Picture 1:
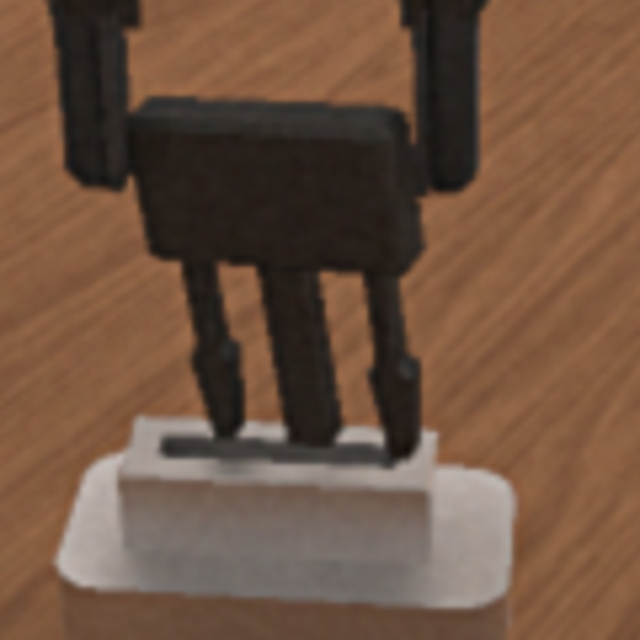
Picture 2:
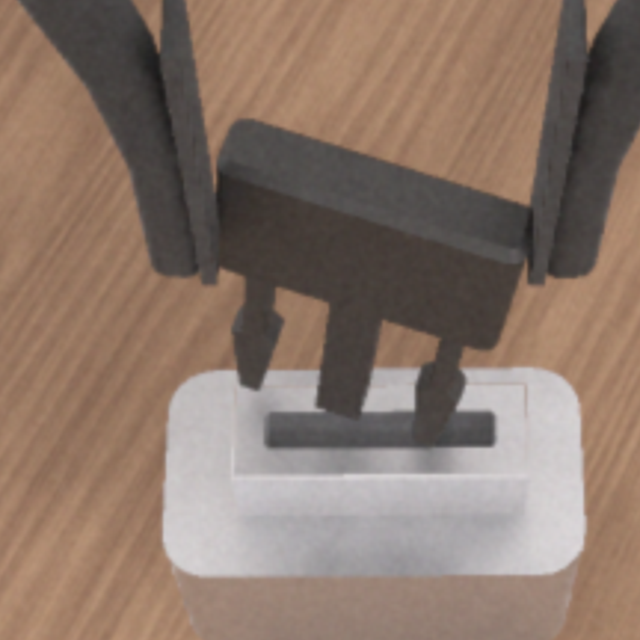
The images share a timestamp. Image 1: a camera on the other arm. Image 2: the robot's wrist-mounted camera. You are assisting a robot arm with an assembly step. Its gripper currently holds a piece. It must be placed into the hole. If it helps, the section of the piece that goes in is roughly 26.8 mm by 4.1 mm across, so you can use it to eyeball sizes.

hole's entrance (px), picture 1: (279, 451)
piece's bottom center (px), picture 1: (316, 439)
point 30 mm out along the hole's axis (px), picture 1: (273, 215)
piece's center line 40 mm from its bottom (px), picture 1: (262, 118)
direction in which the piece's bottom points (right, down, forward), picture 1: [0.15, 0.81, 0.57]
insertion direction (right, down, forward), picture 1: [0.02, 0.82, 0.57]
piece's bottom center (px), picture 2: (341, 401)
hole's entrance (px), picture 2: (380, 429)
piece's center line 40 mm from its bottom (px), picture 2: (378, 189)
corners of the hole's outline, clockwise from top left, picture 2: (264, 412), (496, 410), (497, 447), (263, 449)
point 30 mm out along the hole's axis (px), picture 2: (374, 291)
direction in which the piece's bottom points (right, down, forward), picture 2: [-0.10, 0.36, 0.93]
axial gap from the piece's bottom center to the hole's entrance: 3 mm
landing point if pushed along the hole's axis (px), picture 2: (342, 414)
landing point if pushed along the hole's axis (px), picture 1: (316, 462)

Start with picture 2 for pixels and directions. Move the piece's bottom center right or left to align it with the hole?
right

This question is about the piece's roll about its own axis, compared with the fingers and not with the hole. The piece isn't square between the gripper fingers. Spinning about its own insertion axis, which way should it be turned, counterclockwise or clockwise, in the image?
counterclockwise

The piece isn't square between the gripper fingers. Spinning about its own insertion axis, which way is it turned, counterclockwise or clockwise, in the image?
clockwise

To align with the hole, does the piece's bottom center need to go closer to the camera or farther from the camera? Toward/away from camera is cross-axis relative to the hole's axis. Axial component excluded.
closer

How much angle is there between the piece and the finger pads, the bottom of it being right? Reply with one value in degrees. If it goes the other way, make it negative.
-6

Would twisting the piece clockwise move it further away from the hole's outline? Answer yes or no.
Yes

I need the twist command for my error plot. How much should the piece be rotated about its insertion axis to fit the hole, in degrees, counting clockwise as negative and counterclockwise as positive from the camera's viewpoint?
17°

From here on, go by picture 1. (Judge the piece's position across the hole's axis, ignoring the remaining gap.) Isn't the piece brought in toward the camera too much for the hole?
Yes
